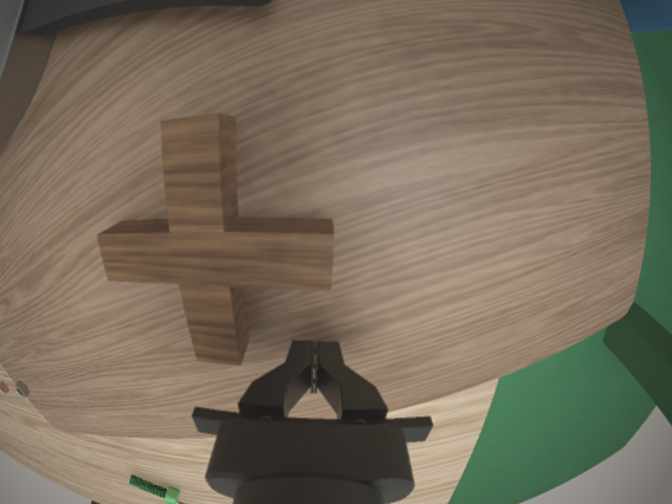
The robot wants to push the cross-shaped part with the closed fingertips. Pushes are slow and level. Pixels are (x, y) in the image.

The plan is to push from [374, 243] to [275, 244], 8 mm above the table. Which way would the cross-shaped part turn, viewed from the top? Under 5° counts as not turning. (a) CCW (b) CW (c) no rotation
c
